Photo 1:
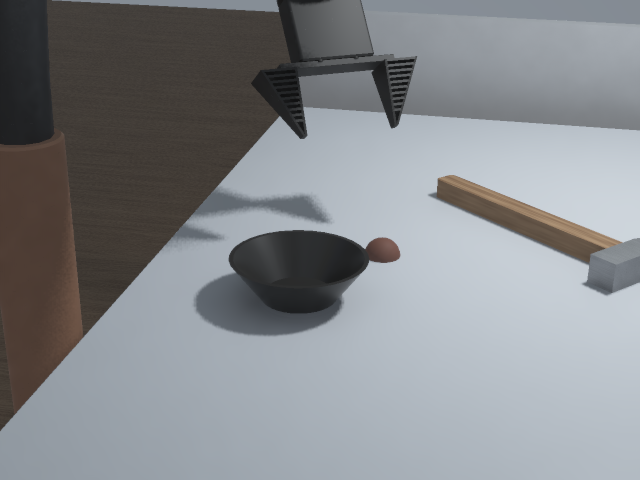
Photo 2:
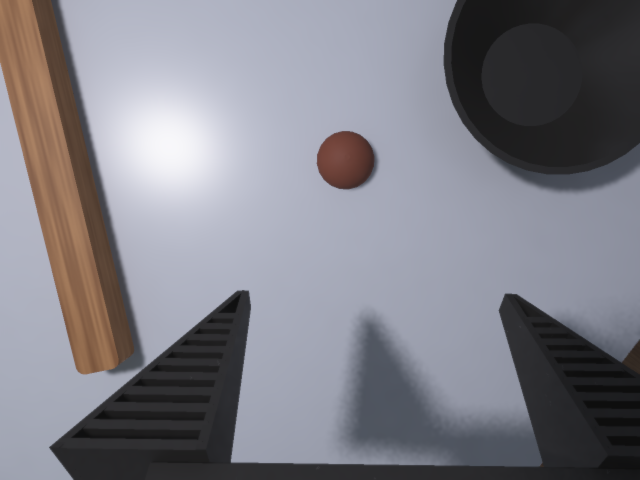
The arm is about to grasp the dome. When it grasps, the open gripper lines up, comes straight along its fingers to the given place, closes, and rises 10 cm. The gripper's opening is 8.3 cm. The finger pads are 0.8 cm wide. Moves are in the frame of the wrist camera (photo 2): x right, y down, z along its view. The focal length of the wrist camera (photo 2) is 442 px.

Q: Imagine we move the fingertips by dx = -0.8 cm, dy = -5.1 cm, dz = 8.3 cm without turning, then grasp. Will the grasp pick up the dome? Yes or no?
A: No
